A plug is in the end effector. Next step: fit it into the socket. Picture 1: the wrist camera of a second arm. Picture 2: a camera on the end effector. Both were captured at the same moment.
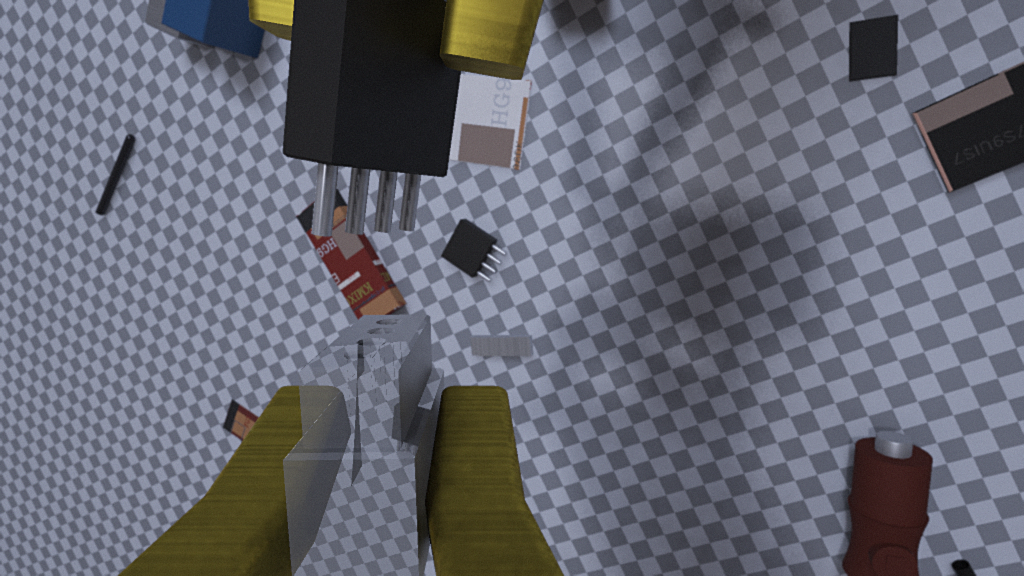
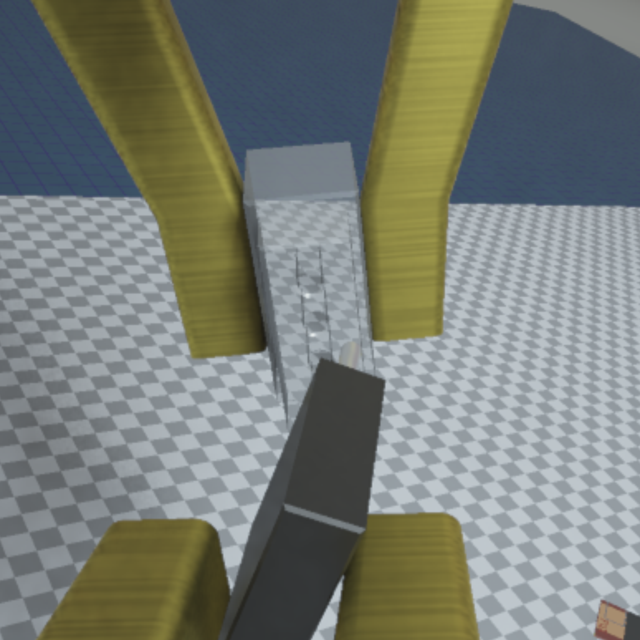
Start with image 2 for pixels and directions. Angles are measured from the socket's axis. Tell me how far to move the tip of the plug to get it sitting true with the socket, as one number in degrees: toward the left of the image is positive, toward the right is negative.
10°
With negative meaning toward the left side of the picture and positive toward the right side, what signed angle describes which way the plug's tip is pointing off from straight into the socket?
+10°
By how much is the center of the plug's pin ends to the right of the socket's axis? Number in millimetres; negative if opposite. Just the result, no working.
0.3
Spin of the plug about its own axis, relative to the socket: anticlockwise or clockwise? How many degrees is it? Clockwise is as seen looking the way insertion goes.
clockwise, 25 deg
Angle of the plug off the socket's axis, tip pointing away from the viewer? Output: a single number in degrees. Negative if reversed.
2
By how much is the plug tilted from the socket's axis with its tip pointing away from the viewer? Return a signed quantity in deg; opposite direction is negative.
2
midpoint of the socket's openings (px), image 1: (376, 336)
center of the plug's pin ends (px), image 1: (368, 231)
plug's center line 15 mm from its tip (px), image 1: (383, 97)
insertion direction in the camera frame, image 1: [0.01, 0.99, 0.16]
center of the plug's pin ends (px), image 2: (325, 410)
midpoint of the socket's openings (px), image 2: (317, 343)
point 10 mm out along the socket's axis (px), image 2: (321, 396)
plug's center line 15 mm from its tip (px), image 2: (302, 511)
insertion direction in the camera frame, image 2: [-0.18, -0.53, 0.83]
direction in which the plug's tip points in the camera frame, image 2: [-0.01, -0.50, 0.86]
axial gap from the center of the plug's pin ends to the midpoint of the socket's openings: 12.3 mm
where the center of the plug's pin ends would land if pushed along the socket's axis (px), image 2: (320, 342)
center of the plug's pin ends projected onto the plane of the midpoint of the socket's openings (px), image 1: (373, 336)
